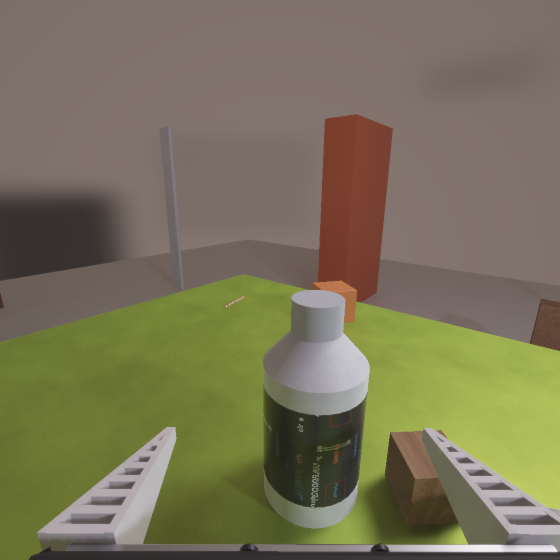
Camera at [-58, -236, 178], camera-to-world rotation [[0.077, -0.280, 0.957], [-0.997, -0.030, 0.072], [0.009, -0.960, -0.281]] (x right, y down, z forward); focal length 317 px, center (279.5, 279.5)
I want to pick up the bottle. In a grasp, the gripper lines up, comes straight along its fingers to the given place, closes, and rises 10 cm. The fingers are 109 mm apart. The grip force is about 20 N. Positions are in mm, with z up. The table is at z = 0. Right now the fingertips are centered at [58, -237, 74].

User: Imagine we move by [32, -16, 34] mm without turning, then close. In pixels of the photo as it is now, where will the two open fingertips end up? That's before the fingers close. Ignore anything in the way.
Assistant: [226, 332] and [442, 333]

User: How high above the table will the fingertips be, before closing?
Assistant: 108 mm

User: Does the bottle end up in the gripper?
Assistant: No
